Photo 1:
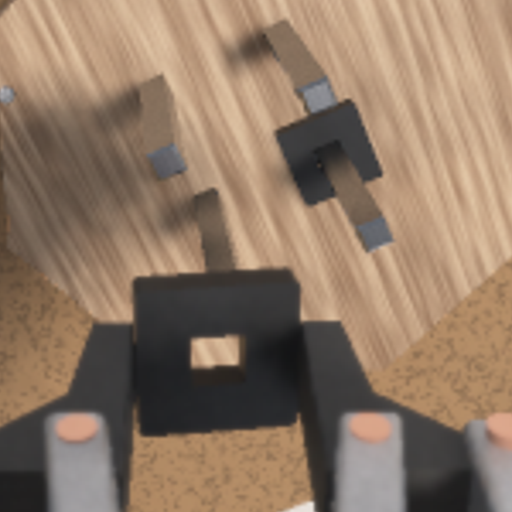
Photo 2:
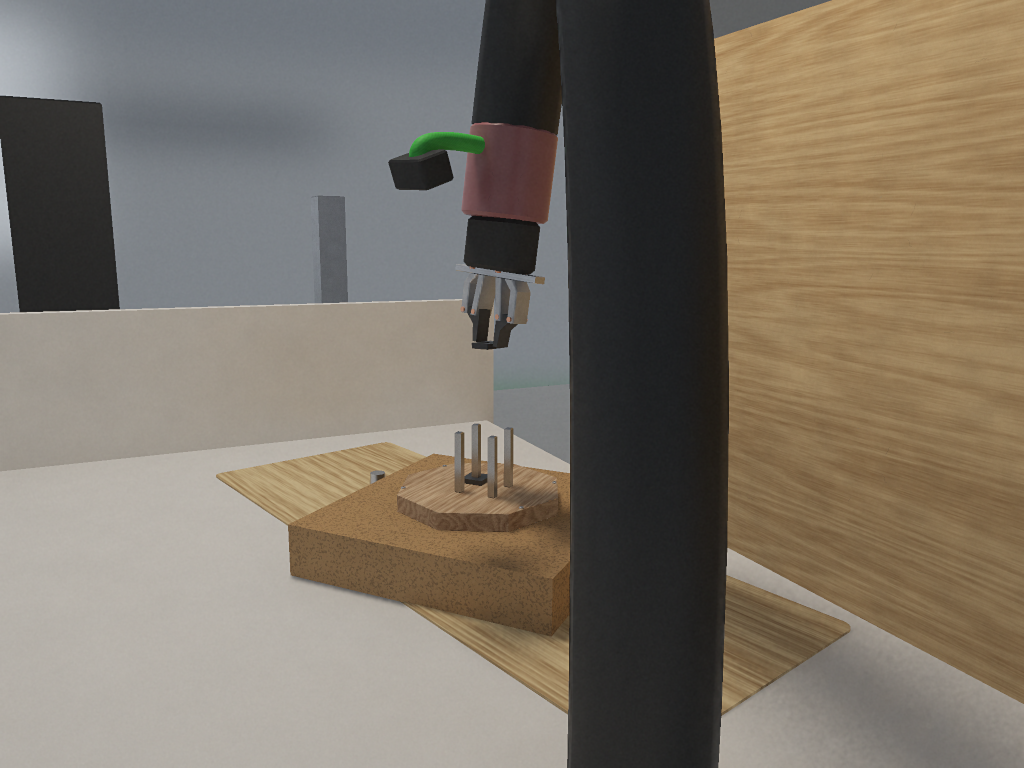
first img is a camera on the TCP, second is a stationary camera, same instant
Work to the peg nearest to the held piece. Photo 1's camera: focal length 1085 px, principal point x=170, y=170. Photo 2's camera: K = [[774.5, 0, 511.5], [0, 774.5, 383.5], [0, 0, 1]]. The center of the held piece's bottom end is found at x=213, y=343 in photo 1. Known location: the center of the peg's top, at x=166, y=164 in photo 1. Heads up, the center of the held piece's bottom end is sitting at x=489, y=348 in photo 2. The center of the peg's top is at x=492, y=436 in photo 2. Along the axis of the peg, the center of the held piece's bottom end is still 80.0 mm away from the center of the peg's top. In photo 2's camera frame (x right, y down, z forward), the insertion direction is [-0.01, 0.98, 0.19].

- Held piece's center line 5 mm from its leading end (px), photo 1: x=218, y=361
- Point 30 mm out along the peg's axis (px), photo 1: x=174, y=219
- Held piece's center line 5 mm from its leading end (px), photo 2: x=488, y=342
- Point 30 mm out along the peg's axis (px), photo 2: x=492, y=403
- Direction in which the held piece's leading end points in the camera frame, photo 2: [0.04, 0.99, 0.15]
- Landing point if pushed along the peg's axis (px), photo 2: x=488, y=436
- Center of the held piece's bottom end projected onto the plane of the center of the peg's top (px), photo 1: x=180, y=153
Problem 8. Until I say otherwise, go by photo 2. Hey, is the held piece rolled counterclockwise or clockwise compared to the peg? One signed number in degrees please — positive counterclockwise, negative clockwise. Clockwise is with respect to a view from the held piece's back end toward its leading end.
-23
